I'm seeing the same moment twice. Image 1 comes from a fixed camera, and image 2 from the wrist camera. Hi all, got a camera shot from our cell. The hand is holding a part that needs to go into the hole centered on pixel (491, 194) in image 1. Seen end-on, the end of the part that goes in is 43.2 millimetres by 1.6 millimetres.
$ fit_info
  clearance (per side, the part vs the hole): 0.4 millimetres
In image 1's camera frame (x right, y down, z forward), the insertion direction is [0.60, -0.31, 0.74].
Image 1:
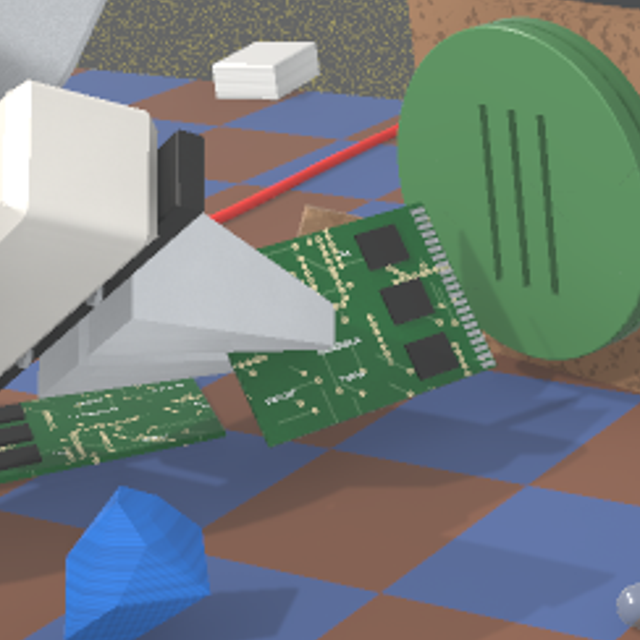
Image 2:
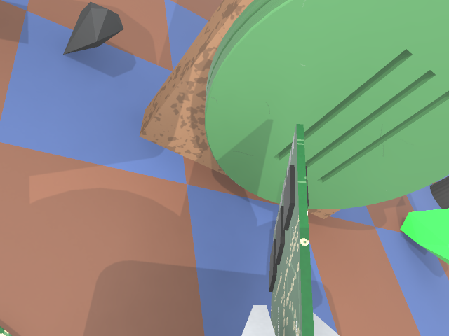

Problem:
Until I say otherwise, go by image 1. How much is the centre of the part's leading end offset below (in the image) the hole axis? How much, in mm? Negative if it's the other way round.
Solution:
17.0
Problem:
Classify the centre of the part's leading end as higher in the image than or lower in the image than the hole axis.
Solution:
Lower
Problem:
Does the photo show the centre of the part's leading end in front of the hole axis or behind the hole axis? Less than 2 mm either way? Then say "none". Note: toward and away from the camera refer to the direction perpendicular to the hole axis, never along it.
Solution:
Behind
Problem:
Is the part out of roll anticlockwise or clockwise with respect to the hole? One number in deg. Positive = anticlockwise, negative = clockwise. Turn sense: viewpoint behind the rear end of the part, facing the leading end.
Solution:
34
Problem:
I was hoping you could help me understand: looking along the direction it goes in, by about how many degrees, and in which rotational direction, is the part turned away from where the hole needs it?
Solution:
34° counterclockwise
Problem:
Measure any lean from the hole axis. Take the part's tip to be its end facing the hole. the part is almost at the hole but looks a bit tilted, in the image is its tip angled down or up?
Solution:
its tip is angled down.
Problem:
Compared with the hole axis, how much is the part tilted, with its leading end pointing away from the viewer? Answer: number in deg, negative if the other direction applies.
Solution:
-8
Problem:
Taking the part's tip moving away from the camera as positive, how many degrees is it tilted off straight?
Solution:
-8°
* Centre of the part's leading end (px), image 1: (458, 284)
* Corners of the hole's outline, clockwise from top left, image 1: (478, 103), (486, 105), (503, 282), (495, 280)
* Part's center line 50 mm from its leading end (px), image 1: (273, 344)
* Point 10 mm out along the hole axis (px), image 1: (460, 205)
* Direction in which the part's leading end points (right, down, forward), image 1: [0.71, -0.28, 0.64]
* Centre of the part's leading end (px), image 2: (286, 187)
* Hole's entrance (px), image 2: (333, 113)
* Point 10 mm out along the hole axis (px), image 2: (341, 141)
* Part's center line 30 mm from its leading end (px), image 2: (285, 292)
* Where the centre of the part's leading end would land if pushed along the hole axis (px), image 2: (281, 152)
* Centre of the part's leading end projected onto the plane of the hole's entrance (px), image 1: (496, 269)
